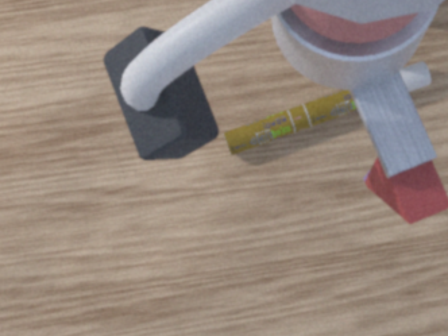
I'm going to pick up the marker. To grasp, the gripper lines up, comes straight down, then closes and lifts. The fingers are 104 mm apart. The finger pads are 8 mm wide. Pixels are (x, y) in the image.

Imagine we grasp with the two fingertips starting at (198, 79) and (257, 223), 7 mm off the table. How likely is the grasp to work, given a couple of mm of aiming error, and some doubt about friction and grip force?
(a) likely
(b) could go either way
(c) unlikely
b
